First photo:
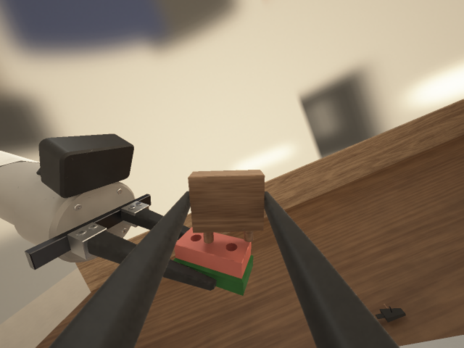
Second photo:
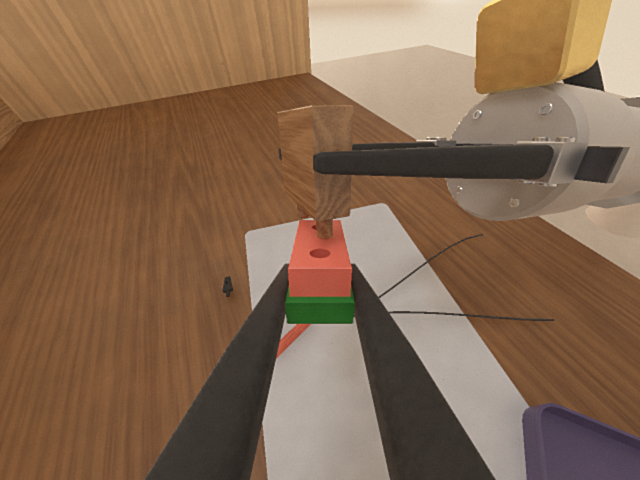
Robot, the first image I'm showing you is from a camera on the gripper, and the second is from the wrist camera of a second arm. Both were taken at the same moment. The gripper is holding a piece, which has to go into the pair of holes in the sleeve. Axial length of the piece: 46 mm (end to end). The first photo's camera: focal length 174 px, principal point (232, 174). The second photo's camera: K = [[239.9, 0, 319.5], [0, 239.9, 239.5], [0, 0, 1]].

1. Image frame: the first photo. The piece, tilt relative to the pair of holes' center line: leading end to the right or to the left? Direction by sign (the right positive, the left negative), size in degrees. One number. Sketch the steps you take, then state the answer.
Leading end at (228, 240)
30 mm back along its center line: (227, 198)
If it were straight, that would be at (228, 198)
The difference has a component of 1.0 px to the left
At about 1.62 px/mm, that's 1.0 / 1.62 = 0.6 mm
Its back end leans asin(0.6 / 30) = 1° that way, so its leading end points to the right
So: +1
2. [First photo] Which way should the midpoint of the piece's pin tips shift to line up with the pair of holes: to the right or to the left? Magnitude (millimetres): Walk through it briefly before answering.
Leading end at (228, 240), pair of holes at (213, 242)
Gap along the axis ≈ 2.1 mm
Pushed straight in, it lands at (228, 243)
Its miss has a component of 15.8 px to the right
Scale that way ≈ 1.5 px/mm
Offset = 15.8 / 1.5 = 10.5 mm
So: 10.5 mm left
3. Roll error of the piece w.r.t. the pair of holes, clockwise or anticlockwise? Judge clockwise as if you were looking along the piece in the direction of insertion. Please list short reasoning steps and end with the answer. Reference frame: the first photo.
Across its leading end, its midline runs from (204, 241) to (253, 239)
Matched to the pair of holes, that would run from (206, 235) to (253, 245)
So it's rolled about 22° anticlockwise
So: anticlockwise
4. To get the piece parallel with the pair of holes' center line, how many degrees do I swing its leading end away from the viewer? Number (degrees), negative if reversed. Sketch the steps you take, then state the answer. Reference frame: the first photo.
Leading end at (228, 240)
30 mm back along its center line: (227, 198)
If it were straight, that would be at (228, 198)
The difference has a component of 0.8 px away from the viewer
At about 0.69 px/mm, that's 0.8 / 0.69 = 1.2 mm
Its back end leans asin(1.2 / 30) = 2° that way, so its leading end points toward the viewer
So: +2
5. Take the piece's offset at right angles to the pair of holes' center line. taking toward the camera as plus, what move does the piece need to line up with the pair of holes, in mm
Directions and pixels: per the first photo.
-1.7 mm
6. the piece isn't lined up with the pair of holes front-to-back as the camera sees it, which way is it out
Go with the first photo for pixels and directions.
forward, toward the camera
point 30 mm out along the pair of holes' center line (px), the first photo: (211, 201)
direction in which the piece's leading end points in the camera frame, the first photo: [0.03, 0.97, 0.25]
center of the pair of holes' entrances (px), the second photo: (320, 238)
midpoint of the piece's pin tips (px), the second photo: (313, 225)
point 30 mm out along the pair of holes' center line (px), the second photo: (320, 163)
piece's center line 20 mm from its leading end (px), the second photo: (311, 180)
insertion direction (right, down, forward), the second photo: [0.00, 0.91, 0.41]
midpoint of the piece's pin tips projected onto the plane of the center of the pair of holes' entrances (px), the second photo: (313, 229)
